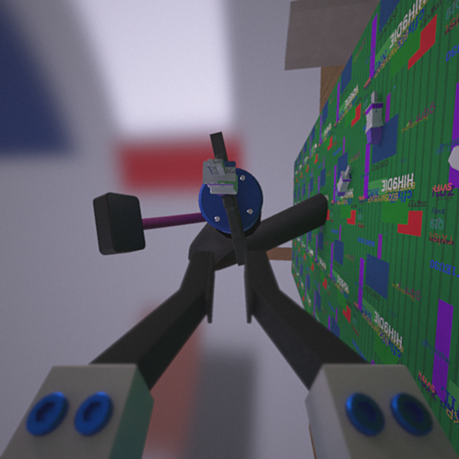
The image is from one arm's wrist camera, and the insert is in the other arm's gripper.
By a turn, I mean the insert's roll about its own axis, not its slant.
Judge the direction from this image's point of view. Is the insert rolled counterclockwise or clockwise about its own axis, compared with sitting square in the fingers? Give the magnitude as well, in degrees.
Clockwise, 14 degrees
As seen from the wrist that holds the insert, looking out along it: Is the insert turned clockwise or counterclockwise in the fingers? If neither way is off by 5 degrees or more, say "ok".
Counterclockwise
